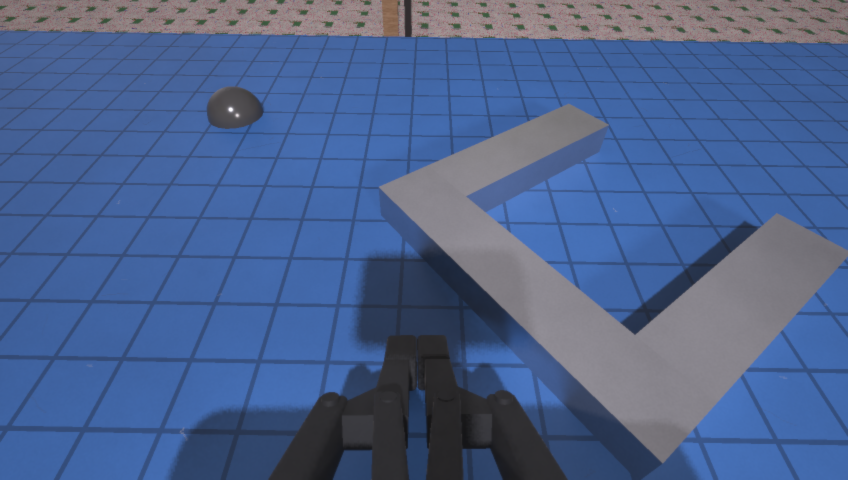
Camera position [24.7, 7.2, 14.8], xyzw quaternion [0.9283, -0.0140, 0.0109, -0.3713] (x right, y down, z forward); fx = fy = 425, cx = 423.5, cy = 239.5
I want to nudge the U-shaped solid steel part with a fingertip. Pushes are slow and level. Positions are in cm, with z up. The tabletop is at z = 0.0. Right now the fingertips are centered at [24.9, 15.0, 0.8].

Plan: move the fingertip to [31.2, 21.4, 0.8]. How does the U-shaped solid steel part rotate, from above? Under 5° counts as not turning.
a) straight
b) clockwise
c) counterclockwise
b

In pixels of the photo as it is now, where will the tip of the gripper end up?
[546, 224]
